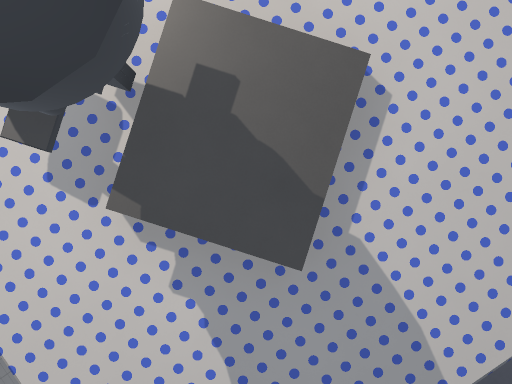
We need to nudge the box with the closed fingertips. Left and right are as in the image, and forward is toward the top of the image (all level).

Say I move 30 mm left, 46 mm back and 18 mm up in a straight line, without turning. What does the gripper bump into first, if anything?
Nothing
